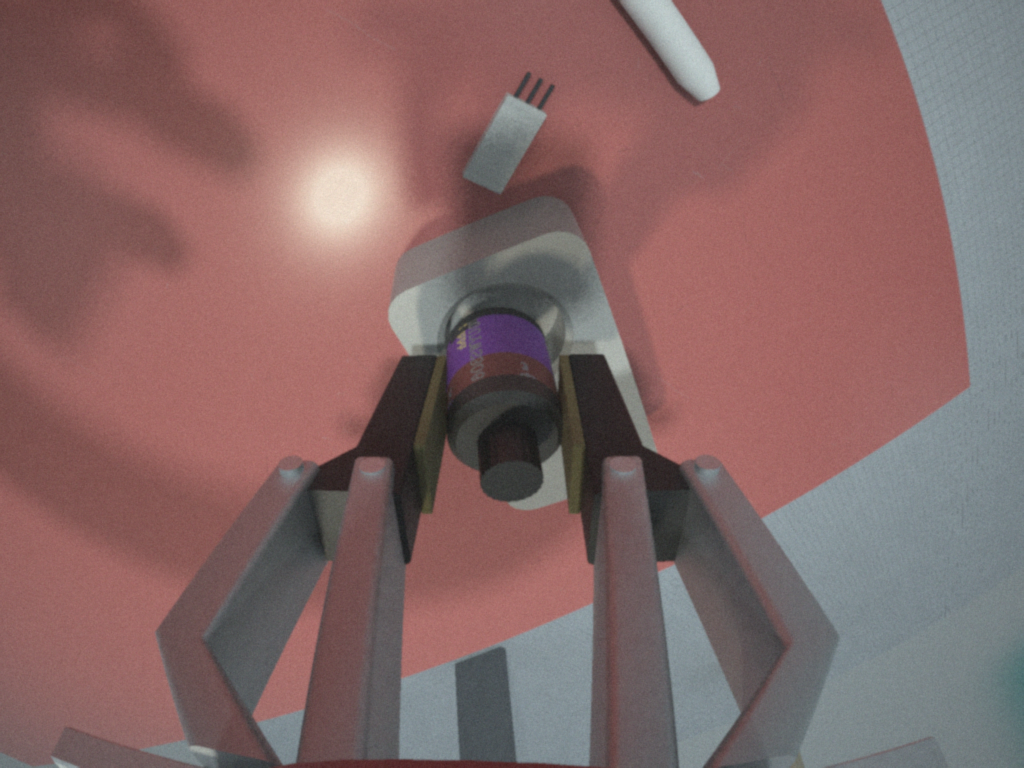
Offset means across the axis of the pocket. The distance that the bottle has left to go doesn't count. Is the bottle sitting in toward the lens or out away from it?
in
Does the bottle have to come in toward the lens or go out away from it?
out
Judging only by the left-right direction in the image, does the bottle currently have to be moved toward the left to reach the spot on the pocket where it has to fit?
No
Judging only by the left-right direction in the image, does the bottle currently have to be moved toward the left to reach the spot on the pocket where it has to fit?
No
